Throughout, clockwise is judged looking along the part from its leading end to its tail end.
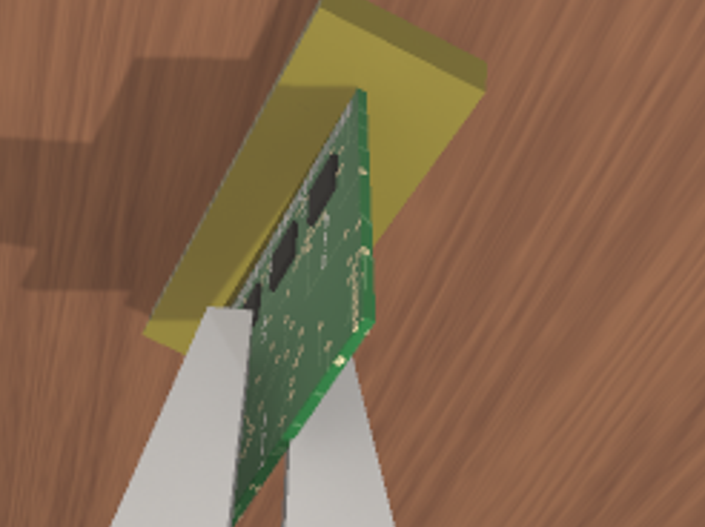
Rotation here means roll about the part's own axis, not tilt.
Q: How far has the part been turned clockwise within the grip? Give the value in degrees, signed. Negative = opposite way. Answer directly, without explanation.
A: -20.4
